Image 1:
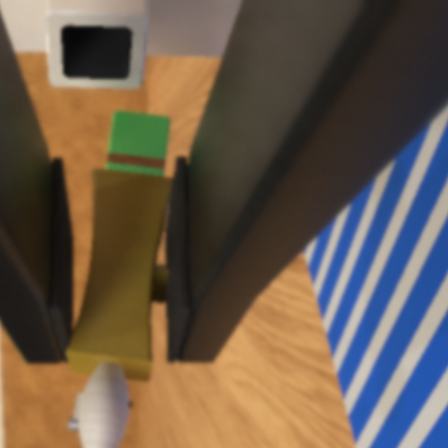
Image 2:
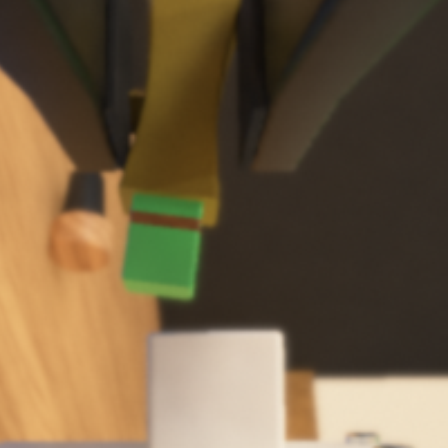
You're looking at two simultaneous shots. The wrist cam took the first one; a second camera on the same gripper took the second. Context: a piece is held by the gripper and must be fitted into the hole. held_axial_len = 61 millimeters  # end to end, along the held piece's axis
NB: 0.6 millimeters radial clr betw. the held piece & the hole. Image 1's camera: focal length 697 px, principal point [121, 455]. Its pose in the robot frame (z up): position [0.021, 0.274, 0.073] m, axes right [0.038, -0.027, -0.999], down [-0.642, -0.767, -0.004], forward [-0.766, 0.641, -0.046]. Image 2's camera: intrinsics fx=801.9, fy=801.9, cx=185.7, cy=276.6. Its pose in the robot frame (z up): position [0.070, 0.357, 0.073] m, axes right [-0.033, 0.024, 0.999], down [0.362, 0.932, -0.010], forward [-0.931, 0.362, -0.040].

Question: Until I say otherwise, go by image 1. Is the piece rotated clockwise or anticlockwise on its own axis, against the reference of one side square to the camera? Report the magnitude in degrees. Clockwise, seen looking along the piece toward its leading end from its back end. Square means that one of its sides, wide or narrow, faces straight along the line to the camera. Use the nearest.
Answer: anticlockwise, 3°
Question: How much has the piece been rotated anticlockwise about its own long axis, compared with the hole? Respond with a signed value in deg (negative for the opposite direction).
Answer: 2
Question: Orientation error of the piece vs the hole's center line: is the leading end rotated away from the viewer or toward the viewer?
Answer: toward
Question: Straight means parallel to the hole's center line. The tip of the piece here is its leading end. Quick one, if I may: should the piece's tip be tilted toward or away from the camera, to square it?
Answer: Away
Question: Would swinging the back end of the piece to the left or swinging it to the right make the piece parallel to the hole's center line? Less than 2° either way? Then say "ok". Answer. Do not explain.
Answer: right
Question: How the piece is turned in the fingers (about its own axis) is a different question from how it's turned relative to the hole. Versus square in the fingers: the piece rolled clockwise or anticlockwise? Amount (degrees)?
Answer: 0°
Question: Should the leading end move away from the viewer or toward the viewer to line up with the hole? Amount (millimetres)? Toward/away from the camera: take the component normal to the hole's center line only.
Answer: toward, 10.0 mm
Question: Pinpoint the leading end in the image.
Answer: [141, 129]
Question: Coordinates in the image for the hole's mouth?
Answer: [96, 53]
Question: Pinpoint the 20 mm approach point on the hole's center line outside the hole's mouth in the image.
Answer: [96, 159]
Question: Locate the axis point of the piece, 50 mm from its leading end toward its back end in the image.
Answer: [106, 397]
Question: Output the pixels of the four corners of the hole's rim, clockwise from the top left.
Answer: [61, 25], [132, 27], [128, 79], [63, 77]
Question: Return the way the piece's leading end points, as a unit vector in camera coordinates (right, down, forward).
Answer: [0.13, -0.98, 0.13]
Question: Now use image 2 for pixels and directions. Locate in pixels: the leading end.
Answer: [157, 289]
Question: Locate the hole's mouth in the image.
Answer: [214, 335]
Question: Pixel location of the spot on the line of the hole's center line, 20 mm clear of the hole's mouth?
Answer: [213, 186]
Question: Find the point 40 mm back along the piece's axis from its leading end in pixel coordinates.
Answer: [191, 38]
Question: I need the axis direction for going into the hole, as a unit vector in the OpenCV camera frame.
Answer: [0.01, 0.99, -0.12]
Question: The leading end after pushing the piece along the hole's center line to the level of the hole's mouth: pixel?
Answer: [157, 338]
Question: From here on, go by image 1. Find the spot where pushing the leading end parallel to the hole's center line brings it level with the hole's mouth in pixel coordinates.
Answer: [141, 95]
